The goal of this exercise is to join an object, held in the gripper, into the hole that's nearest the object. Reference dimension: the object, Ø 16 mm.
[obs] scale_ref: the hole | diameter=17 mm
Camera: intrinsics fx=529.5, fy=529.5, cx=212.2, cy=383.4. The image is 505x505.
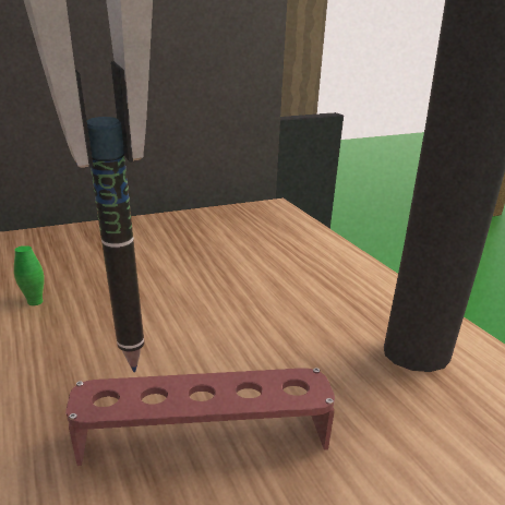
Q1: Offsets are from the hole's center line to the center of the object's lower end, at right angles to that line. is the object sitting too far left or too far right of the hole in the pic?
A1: too far left

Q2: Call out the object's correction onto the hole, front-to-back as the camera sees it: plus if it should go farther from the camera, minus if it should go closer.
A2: -2.3 mm

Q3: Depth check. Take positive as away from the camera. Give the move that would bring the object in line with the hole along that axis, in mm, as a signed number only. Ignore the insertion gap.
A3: -2.3

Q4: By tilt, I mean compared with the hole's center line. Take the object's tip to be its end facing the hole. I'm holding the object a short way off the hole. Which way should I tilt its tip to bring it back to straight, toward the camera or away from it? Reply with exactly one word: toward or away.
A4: toward
